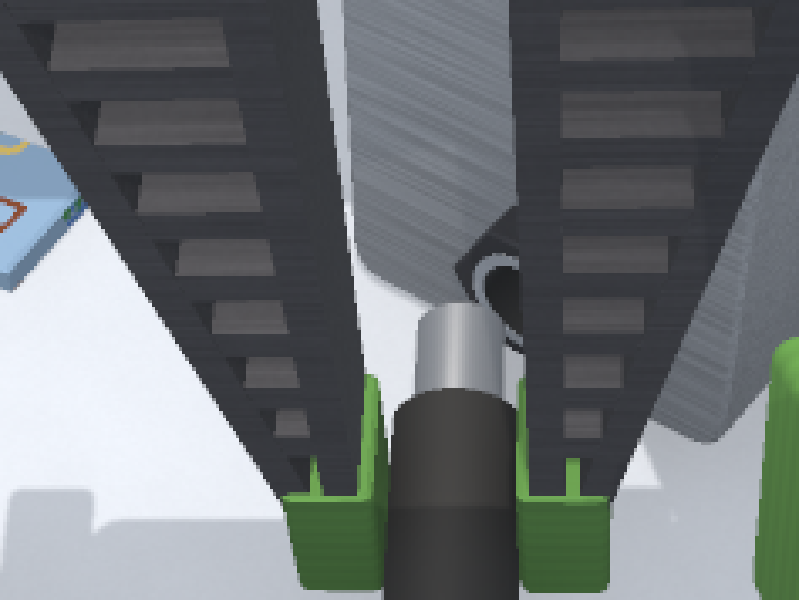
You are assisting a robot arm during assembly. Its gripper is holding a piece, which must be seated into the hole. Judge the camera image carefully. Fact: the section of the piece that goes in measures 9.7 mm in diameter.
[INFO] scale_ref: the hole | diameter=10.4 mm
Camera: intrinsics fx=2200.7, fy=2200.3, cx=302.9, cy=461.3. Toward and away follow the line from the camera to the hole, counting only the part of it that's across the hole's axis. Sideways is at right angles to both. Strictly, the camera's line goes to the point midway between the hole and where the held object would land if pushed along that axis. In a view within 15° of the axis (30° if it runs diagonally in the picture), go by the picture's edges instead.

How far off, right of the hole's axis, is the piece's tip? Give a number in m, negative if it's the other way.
-0.0037
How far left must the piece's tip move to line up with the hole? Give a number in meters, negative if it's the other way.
-0.0037
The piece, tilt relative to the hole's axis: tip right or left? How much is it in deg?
33.6 deg left
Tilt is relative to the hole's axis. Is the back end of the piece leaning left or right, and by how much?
Right, 33.6°
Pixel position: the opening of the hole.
[522, 304]
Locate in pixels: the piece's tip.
[461, 318]
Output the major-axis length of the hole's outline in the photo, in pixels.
93
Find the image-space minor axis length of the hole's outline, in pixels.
54
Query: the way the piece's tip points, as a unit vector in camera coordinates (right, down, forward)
[0.07, -0.85, 0.53]
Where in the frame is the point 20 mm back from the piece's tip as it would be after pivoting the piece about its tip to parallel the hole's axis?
[350, 428]
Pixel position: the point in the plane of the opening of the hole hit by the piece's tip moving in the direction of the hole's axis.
[493, 286]
